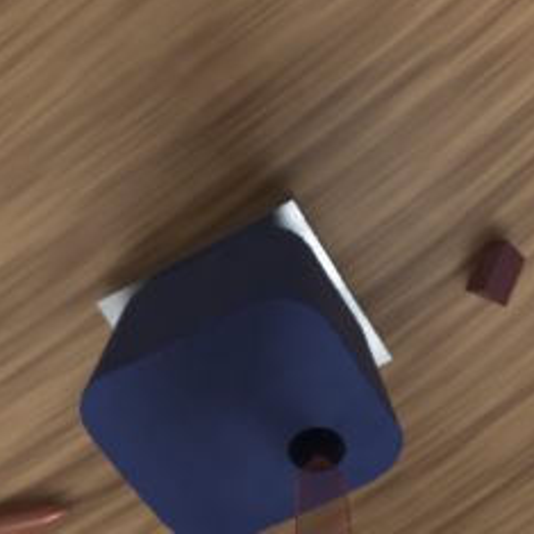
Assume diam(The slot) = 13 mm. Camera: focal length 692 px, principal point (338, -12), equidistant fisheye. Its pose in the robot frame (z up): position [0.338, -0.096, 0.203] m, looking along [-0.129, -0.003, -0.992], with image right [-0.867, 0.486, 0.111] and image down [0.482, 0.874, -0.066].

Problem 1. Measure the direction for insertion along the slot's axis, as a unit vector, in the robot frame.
[0.00, 0.00, -1.00]
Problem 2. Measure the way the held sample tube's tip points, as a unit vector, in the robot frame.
[-0.04, 0.03, -1.00]
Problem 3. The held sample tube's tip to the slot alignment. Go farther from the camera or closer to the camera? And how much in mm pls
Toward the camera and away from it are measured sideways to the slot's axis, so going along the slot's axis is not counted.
Closer, 2.6 mm
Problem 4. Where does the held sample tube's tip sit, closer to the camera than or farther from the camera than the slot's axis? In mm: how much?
Farther, 2.6 mm
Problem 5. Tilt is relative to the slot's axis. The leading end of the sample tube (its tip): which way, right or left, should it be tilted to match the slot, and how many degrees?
Left, 3°
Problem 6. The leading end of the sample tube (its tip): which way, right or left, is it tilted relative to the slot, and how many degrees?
Right, 3°
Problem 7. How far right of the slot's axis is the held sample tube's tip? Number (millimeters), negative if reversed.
0.2
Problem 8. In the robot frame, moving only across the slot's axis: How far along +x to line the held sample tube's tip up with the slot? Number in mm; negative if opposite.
-0.9
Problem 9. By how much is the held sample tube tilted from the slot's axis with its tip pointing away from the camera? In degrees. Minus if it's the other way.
1
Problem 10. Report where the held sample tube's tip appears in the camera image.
(319, 459)
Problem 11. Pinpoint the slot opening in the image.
(316, 450)
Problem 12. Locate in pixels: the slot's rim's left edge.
(287, 454)
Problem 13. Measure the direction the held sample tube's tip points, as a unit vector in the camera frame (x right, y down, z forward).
[-0.06, 0.07, 1.00]
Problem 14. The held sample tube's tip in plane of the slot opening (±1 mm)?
Yes
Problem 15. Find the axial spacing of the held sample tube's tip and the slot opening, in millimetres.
0.2 mm
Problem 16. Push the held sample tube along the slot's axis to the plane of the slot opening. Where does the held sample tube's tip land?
(319, 459)
